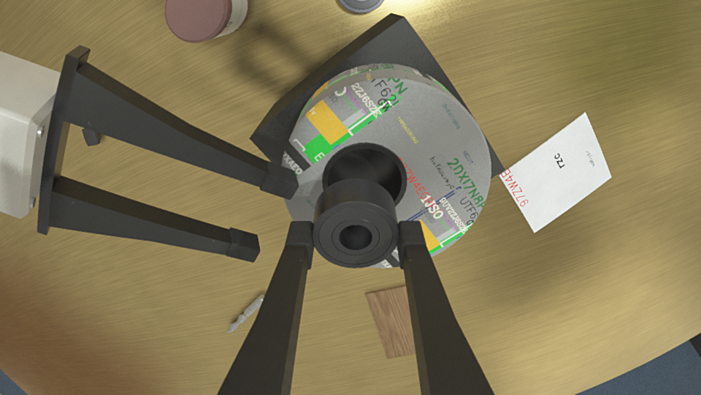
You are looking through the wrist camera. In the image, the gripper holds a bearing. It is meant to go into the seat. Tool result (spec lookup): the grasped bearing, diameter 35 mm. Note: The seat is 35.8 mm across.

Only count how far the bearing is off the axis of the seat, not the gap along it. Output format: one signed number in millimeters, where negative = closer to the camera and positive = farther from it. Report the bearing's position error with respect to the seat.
3
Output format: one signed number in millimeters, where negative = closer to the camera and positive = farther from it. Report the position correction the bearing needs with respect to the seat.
-3
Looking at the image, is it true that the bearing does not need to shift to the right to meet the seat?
No
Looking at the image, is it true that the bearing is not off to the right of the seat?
Yes
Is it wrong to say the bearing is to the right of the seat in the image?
Yes
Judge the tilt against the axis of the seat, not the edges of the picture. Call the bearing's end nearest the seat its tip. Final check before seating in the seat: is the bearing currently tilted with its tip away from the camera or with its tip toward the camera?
It is tilted with its tip 4.6° toward the camera.
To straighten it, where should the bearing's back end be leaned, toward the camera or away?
It should be leaned toward the camera.
